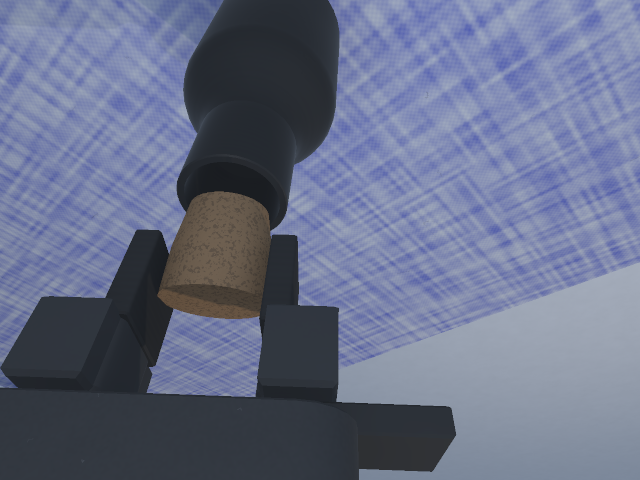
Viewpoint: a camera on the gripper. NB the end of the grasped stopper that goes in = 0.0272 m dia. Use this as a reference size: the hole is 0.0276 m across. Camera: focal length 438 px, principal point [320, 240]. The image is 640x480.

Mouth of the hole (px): [232, 200]
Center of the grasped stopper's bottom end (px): [229, 212]
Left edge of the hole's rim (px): [184, 186]
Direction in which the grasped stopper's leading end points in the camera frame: [0.05, -0.90, 0.44]
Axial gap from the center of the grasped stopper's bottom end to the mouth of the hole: 3.4 mm
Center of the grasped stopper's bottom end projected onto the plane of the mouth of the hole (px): [232, 204]
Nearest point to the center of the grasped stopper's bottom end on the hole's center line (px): [229, 208]
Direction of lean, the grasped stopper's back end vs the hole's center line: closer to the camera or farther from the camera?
Farther
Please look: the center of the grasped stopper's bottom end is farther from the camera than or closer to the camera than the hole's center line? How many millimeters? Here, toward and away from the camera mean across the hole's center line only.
1.5 mm farther
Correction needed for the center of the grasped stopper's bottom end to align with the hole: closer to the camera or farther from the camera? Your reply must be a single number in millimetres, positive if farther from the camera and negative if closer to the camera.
-1.5
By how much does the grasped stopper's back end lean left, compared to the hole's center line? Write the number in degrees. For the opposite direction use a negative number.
-6
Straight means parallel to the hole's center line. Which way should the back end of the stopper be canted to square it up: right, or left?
It should be canted left.
